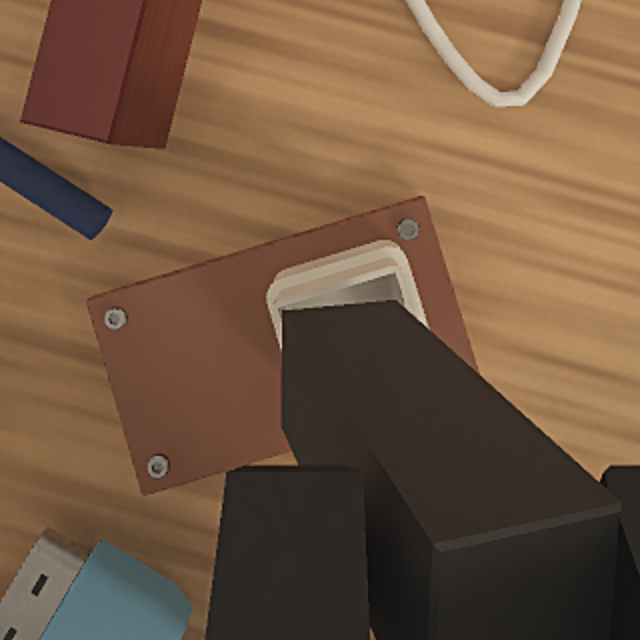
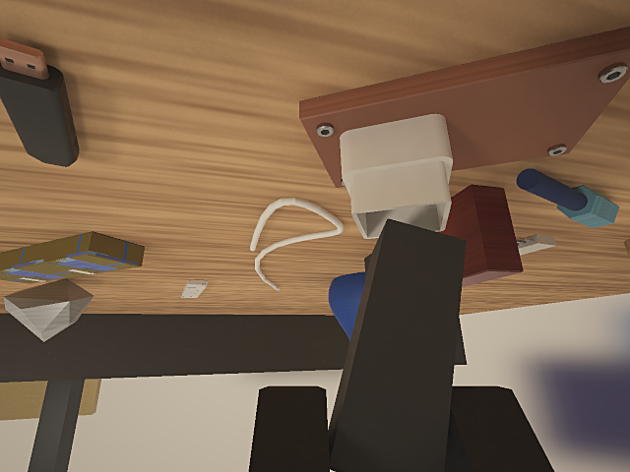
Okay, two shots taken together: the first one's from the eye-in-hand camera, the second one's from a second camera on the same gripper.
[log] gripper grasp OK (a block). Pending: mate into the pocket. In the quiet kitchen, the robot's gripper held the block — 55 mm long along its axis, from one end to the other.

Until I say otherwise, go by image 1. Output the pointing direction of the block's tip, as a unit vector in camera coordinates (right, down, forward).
[-0.30, -0.14, 0.94]
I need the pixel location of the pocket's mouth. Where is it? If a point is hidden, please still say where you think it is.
x=354, y=350
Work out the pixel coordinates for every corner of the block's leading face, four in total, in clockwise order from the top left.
x=284, y=311, x=391, y=301, x=387, y=404, x=282, y=420
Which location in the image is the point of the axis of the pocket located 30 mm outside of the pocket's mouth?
x=359, y=411
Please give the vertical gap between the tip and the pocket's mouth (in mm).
7
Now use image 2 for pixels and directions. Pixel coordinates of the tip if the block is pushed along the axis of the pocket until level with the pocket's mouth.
x=411, y=222
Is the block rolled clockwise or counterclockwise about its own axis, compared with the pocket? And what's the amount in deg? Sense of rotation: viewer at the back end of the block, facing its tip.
17° clockwise
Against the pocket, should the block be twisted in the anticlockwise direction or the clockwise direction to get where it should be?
anticlockwise
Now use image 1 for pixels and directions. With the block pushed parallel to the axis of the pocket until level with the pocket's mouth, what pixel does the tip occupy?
x=338, y=349
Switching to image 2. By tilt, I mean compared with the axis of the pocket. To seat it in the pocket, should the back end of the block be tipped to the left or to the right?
right
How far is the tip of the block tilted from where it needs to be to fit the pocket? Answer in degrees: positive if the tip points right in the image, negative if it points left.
+15°
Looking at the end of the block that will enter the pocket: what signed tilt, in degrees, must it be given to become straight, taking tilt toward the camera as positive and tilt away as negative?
15°
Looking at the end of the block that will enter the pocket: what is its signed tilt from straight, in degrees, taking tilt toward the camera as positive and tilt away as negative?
-15°
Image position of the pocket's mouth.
x=401, y=222
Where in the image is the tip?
x=414, y=245
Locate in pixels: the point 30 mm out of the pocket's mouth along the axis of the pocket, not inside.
x=414, y=334
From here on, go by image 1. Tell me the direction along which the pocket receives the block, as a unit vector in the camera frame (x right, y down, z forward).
[0.02, 0.04, 1.00]
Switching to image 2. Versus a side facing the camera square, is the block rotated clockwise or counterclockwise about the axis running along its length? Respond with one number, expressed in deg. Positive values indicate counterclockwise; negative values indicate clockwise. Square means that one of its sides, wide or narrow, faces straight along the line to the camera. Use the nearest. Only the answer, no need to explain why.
-12
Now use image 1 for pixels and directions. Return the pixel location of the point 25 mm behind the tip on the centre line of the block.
x=397, y=443
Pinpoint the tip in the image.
x=338, y=360
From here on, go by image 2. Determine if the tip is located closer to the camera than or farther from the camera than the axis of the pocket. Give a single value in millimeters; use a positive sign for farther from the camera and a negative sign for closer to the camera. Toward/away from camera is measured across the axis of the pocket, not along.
1
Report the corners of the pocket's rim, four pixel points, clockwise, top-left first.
x=356, y=213, x=446, y=202, x=440, y=230, x=367, y=237
